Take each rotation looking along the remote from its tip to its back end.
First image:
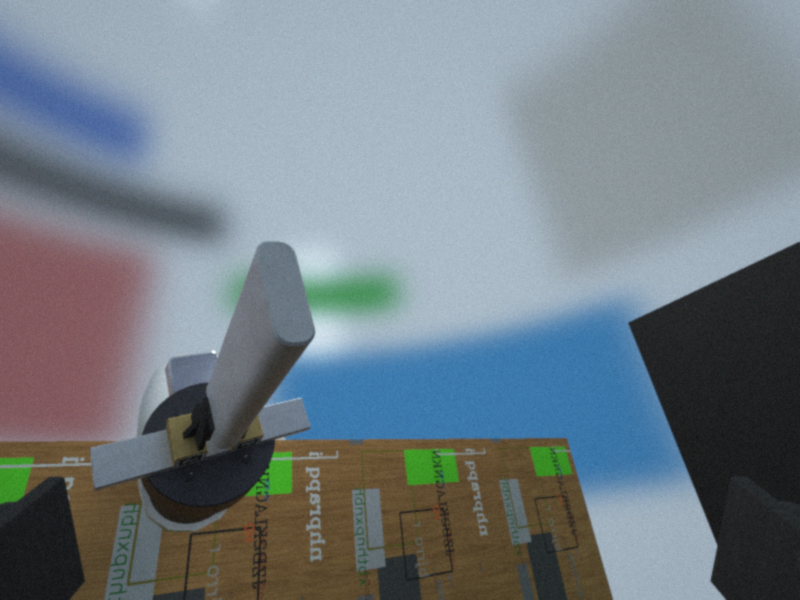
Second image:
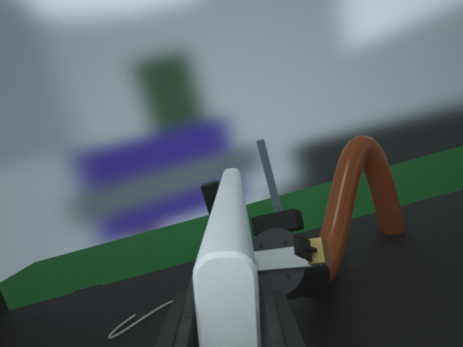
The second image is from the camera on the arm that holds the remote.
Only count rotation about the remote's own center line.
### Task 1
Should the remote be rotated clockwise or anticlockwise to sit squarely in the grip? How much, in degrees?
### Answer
Anticlockwise, 4°
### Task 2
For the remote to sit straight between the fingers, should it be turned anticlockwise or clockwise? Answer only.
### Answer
Anticlockwise
